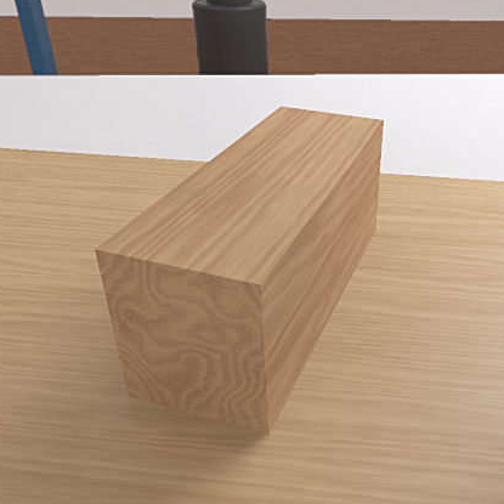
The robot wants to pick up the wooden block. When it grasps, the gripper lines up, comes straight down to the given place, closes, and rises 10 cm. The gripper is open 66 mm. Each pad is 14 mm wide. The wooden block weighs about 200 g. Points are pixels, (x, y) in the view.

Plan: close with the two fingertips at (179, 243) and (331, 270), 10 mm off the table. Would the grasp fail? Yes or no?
Yes
